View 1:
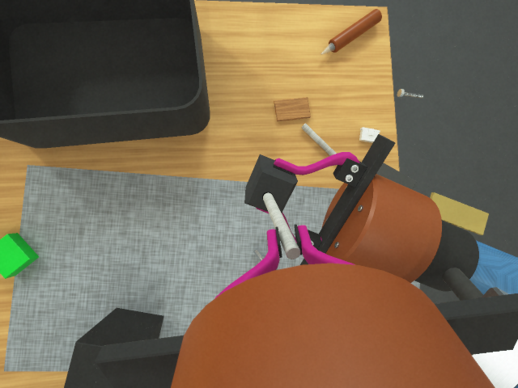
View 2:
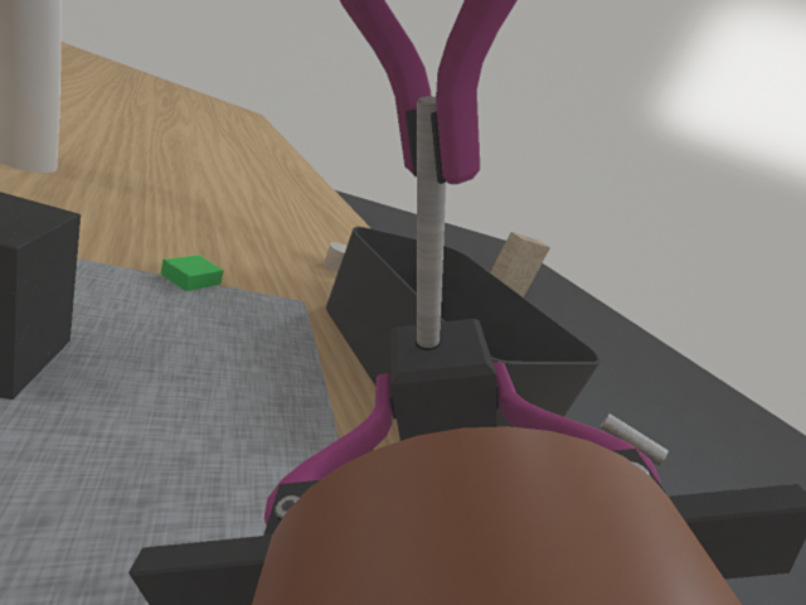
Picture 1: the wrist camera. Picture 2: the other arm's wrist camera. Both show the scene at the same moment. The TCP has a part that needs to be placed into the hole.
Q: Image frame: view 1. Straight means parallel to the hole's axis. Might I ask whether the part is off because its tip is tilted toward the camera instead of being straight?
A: No
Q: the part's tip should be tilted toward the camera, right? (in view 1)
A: yes
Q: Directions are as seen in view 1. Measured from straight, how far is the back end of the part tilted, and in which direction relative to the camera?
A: 2°, toward the camera
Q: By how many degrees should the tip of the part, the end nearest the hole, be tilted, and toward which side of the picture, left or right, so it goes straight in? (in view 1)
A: 8° to the right
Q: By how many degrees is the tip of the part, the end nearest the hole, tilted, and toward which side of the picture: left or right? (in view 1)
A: 8° to the left
